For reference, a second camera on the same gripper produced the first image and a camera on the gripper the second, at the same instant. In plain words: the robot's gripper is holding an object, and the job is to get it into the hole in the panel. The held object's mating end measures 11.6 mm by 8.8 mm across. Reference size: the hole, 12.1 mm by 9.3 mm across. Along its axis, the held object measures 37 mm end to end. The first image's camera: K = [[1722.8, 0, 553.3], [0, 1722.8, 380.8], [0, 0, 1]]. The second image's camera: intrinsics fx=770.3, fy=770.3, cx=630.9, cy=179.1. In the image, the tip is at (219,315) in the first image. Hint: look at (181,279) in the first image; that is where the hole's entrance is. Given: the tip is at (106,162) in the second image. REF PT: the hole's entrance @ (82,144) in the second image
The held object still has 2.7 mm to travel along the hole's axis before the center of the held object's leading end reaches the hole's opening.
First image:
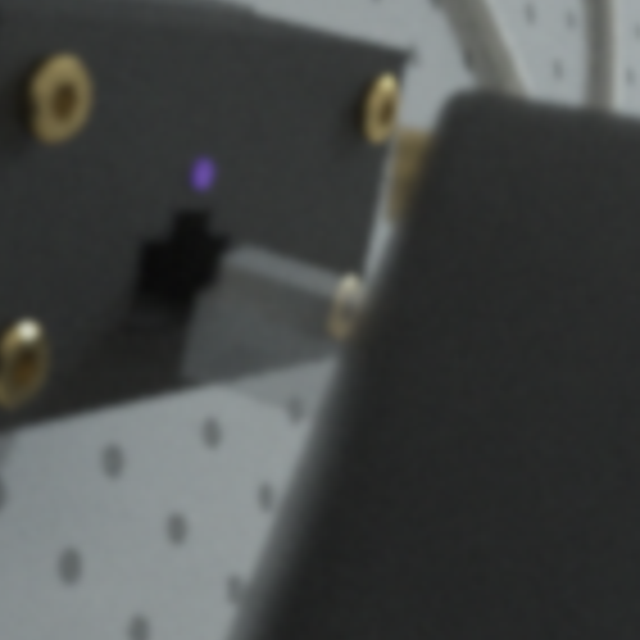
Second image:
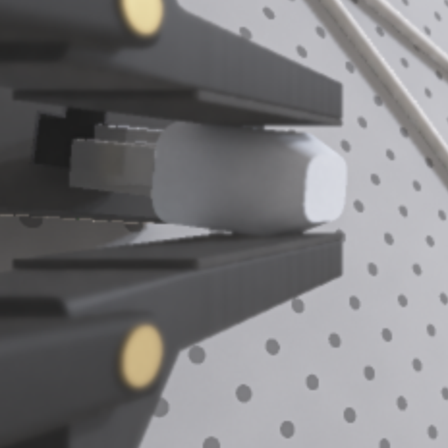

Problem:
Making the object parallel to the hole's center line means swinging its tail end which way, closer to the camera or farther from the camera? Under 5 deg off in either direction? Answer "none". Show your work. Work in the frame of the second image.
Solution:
If it were straight, the object would be seen about 31° from end-on
It's seen about 42° from end-on
Its tail end leans 42 - 31 = 11° farther from the camera, so its tip points closer to the camera
Answer: closer
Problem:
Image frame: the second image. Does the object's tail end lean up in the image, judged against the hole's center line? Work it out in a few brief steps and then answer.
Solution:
Tip at (106,162)
30 mm back along its center line: (281,182)
If it were straight, that would be at (251,160)
The difference has a component of 23.9 px down in the image
At about 7.45 px/mm, that's 23.9 / 7.45 = 3.2 mm
Its tail end leans asin(3.2 / 30) = 6° that way, so its tip points up in the image
Answer: no
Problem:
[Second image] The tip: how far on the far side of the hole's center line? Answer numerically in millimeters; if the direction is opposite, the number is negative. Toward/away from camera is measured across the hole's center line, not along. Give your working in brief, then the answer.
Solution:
The second image: tip at (106,162), hole at (82,144)
The first image: tip at (219,315), hole at (181,279)
Let g be the gap along the axis, d the offset away from the second image's camera, and s the offset downward in the second image
s ≈ 2.7 mm
In the second image it looks 2.8 mm out along the axis: 0.5 g + 0.86 d - 0.02 s = 2.8
In the first image it looks 3.7 mm out along the axis: 0.84 g + 0.49 d + 0.22 s = 3.7
Solving: g = 2.7 mm, d = 1.8 mm
Answer: 1.8
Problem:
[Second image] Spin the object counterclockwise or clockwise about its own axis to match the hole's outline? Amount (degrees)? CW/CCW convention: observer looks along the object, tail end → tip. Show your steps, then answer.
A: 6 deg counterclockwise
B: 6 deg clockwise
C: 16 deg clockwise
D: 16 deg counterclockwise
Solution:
Across its tip, its midline runs from (104,192) to (108,133)
Matched to the hole, that would run from (101,192) to (111,133)
So it's rolled about 6° counterclockwise
Answer: B
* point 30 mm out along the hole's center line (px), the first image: (521,387)
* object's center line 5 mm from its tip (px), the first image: (276,335)
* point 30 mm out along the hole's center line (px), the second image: (224,140)
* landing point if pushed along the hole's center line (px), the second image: (95,163)
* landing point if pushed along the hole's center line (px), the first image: (191,306)
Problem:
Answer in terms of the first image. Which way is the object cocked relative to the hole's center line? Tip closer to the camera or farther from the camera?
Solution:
closer
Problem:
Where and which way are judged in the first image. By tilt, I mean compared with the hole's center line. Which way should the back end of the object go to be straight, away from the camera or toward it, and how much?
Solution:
Toward the camera, 11 degrees.
